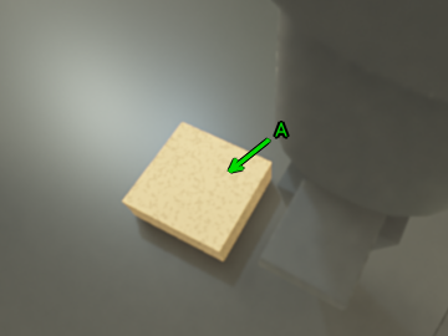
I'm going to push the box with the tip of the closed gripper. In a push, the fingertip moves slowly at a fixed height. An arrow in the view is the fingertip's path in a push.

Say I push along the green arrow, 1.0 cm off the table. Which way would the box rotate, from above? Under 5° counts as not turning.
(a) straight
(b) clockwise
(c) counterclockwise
a

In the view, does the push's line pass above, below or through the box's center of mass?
Through it

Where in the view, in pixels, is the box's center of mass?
(202, 189)

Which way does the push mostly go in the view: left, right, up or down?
left
